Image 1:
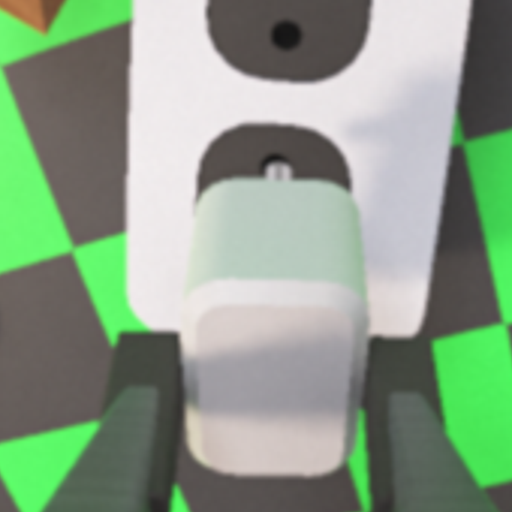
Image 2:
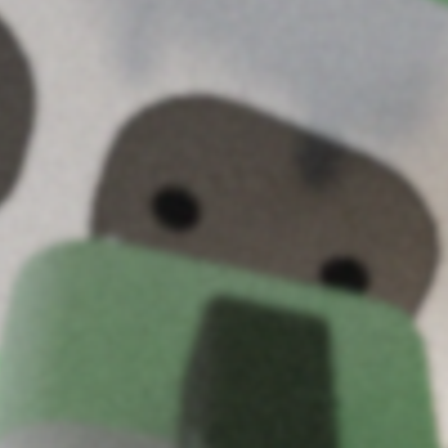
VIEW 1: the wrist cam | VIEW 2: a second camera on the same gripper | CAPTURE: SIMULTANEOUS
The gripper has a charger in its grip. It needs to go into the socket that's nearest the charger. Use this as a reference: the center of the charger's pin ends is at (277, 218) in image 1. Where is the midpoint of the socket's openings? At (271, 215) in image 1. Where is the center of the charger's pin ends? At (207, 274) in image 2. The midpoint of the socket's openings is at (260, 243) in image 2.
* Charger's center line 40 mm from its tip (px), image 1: (273, 373)
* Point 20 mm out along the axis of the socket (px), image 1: (264, 256)
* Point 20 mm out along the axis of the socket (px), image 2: (216, 351)
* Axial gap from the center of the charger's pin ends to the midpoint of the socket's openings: 10.7 mm
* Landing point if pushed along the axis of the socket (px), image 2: (232, 219)
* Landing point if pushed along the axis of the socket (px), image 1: (280, 197)
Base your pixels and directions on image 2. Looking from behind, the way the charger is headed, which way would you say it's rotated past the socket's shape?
Counterclockwise.
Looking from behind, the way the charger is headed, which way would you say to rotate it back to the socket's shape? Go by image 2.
Clockwise.
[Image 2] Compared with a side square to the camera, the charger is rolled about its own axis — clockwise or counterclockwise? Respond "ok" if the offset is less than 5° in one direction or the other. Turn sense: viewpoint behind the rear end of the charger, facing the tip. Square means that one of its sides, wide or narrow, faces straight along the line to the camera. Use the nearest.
Clockwise
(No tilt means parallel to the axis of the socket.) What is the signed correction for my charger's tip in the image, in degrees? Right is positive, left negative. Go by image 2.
12.6°
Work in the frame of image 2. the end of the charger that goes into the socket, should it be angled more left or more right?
right
